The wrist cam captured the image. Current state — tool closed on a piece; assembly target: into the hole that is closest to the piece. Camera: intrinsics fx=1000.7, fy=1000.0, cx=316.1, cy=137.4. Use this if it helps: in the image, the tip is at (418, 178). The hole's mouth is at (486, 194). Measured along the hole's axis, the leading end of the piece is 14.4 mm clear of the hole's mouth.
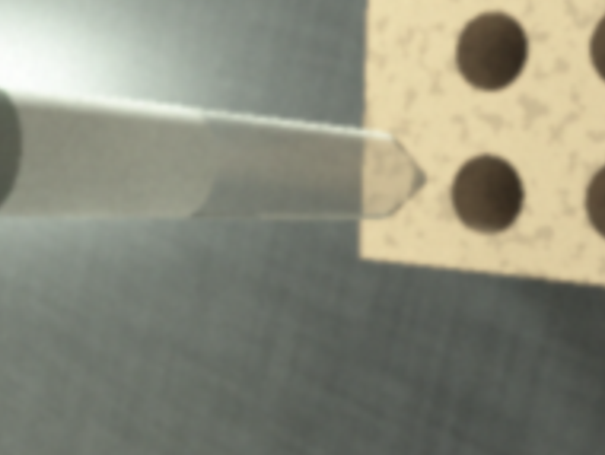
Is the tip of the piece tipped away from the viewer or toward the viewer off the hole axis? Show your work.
If it were straight, the piece would be seen about 31° from end-on
It's seen about 33° from end-on
Its back end leans 33 - 31 = 2° away from the viewer, so its tip points toward the viewer
=> toward

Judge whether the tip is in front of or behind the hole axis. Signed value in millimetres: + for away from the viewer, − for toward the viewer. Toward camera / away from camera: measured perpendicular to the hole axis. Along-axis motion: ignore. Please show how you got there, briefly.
Tip at (418, 178), hole at (486, 194)
Gap along the axis ≈ 14.4 mm
Pushed straight in, it lands at (470, 178)
Its miss has a component of 15.7 px away from the viewer
Scale that way ≈ 6.18 px/mm
Offset = 15.7 / 6.18 = 2.5 mm
=> 2.5

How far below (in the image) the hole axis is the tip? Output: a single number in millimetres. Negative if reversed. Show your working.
Tip at (418, 178), hole at (486, 194)
Gap along the axis ≈ 14.4 mm
Pushed straight in, it lands at (470, 178)
Its miss has a component of 16.4 px toward the top of the picture
Scale that way ≈ 6.92 px/mm
Offset = 16.4 / 6.92 = 2.4 mm
=> -2.4

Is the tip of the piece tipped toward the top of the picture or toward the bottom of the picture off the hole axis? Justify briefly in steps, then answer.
Tip at (418, 178)
50 mm back along its center line: (130, 159)
If it were straight, that would be at (141, 182)
The difference has a component of 23.1 px toward the top of the picture
At about 10.55 px/mm, that's 23.1 / 10.55 = 2.2 mm
Its back end leans asin(2.2 / 50) = 3° that way, so its tip points toward the bottom of the picture
=> down

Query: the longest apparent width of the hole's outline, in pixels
82

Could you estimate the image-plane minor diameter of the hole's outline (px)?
74

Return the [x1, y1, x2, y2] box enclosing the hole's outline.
[450, 153, 524, 235]

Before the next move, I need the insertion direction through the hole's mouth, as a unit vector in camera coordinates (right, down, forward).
[0.60, 0.03, 0.80]

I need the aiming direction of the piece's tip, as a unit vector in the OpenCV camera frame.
[0.63, 0.07, 0.77]

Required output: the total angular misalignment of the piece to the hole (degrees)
3
